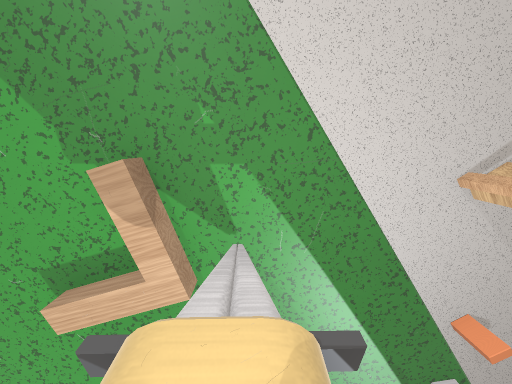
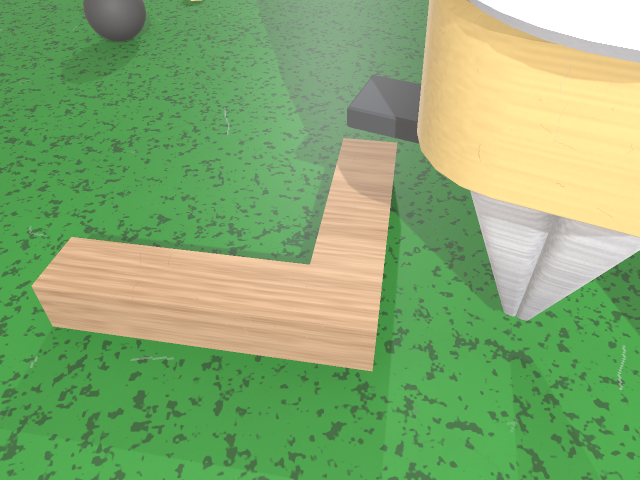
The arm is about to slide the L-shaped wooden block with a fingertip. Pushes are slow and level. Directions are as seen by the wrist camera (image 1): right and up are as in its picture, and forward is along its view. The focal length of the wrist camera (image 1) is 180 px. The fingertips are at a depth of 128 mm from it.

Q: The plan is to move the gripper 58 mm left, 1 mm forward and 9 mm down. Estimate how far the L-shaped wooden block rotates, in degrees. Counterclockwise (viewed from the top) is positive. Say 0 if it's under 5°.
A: 0
